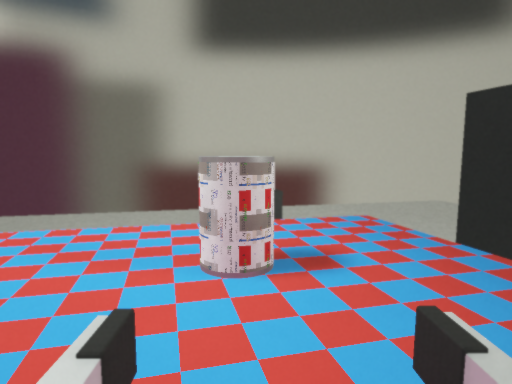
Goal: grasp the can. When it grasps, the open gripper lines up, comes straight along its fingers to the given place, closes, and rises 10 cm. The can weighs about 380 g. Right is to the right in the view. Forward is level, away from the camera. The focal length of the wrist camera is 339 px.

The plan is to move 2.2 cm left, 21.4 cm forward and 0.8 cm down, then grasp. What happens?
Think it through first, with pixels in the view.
Open fingertips: (192, 223) and (285, 223)
Their height above the table: 4.7 cm
Way in: clear.
The fingers overlap it by 1.8 cm from their tips.
They meet a corner or a slope.
That's too steep for friction to hold.
Answer: It slips out as the fingers close.

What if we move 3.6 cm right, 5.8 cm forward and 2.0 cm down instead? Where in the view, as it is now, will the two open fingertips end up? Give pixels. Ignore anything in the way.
(252, 314) and (429, 312)

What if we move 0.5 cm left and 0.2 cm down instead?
(122, 345) and (399, 342)
